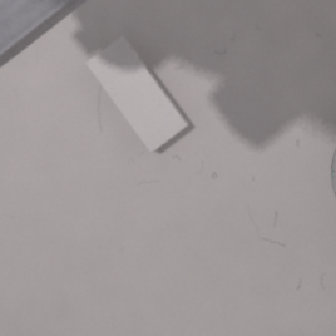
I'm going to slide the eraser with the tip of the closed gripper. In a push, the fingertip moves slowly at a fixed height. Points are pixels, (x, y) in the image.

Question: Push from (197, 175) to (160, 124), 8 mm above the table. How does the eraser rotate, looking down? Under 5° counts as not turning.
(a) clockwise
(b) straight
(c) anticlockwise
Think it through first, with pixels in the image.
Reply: In the image, it goes mostly up.
The center of mass is at (138, 94).
The push's line passes through the center of mass.
Pushing up, through the center of mass, slides it with almost no turn.
Answer: b
